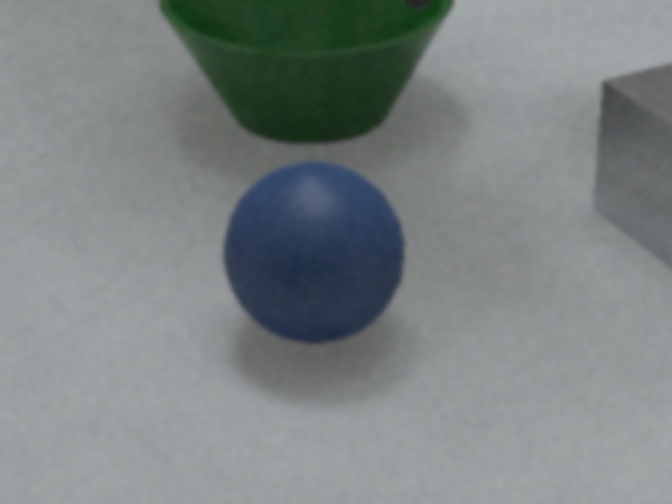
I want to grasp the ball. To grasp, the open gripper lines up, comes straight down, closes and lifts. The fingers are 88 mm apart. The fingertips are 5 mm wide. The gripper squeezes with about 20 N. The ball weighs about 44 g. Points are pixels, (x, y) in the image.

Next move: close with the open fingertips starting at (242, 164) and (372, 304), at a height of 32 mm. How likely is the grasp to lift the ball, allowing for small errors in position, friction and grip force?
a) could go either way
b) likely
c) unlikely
a
